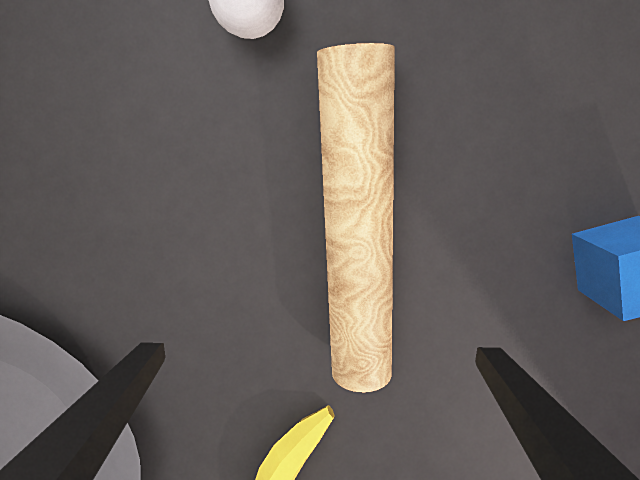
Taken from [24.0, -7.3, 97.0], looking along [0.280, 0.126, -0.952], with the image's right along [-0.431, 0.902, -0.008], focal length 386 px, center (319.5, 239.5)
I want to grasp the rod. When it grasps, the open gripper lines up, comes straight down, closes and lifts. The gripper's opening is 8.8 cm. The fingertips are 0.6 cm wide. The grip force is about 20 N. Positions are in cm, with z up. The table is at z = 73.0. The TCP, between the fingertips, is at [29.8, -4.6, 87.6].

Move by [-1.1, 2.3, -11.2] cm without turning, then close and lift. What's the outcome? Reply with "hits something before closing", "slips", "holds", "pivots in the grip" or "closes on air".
slips
